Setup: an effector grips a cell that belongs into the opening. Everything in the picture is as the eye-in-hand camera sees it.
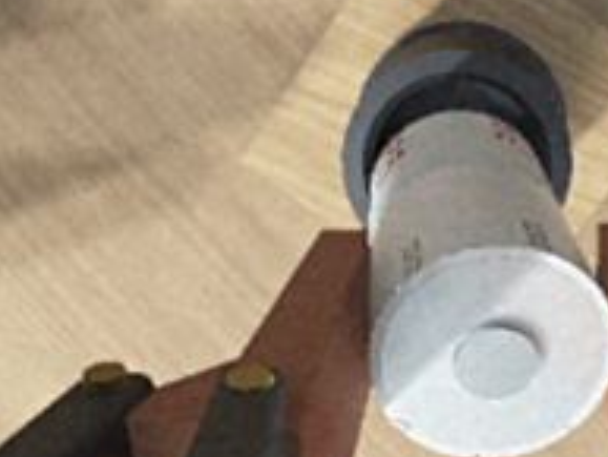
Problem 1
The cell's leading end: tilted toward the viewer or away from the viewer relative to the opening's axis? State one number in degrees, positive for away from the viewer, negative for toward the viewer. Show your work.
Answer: Leading end at (457, 193)
50 mm back along its center line: (485, 320)
If it were straight, that would be at (447, 297)
The difference has a component of 20.1 px away from the viewer
At about 6.49 px/mm, that's 20.1 / 6.49 = 3.1 mm
Its back end leans asin(3.1 / 50) = 4° that way, so its leading end points toward the viewer
So: -4
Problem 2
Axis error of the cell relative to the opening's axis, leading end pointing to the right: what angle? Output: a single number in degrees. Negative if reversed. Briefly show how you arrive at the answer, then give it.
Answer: Leading end at (457, 193)
50 mm back along its center line: (485, 320)
If it were straight, that would be at (447, 297)
The difference has a component of 40.7 px to the right
At about 7.15 px/mm, that's 40.7 / 7.15 = 5.7 mm
Its back end leans asin(5.7 / 50) = 7° that way, so its leading end points to the left
So: -7
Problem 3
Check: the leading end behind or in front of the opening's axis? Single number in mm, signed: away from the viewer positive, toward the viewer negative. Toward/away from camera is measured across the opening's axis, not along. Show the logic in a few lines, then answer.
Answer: Leading end at (457, 193), opening at (456, 165)
Gap along the axis ≈ 8.2 mm
Pushed straight in, it lands at (458, 181)
Its miss has a component of 15.5 px away from the viewer
Scale that way ≈ 4.8 px/mm
Offset = 15.5 / 4.8 = 3.2 mm
So: 3.2
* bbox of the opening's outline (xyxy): [371, 81, 541, 246]
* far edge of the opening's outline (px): (448, 245)
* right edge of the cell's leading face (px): (541, 198)
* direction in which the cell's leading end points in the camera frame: [-0.07, -0.30, 0.95]
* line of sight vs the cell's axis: 21 degrees
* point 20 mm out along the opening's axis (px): (453, 195)
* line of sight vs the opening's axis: 15 degrees
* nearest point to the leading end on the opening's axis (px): (455, 177)
